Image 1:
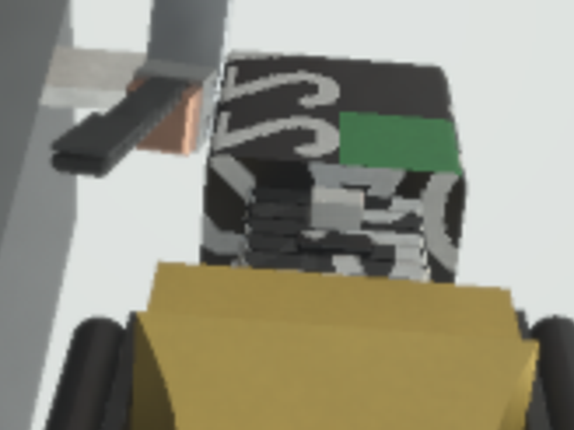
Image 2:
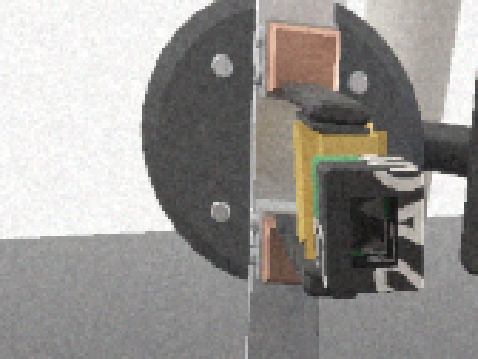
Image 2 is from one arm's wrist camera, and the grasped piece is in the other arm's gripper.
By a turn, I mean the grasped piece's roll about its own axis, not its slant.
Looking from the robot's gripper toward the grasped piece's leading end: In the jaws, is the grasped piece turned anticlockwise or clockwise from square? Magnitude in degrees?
clockwise, 5°
